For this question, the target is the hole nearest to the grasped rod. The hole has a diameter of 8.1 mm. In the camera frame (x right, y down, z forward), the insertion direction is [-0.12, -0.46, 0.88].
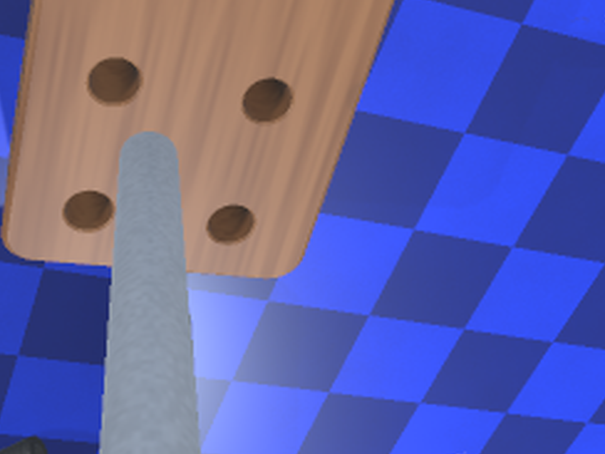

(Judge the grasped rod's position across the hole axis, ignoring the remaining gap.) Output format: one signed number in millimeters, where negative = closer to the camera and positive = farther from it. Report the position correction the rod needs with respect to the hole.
-1.2
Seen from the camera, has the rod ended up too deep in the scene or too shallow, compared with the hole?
Too deep
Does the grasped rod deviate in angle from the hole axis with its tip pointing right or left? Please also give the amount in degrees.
Right, 5°
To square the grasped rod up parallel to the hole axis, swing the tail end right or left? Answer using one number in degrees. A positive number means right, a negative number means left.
+5
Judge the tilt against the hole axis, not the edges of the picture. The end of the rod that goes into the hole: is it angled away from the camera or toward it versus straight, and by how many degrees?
Away from the camera, 7°
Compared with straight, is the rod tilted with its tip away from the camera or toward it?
It's tilted with its tip away from the camera.
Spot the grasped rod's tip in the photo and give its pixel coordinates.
[148, 157]
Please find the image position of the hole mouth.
[115, 82]
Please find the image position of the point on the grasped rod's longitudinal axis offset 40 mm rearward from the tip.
[149, 368]
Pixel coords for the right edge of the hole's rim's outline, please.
[140, 78]
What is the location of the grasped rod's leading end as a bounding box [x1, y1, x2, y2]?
[119, 131, 177, 183]
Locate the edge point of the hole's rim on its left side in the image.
[89, 86]
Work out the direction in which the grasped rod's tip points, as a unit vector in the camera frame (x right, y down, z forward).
[-0.03, -0.36, 0.93]
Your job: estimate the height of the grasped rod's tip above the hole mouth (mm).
20.1 mm
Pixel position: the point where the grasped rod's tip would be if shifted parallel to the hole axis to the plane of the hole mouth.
[136, 85]
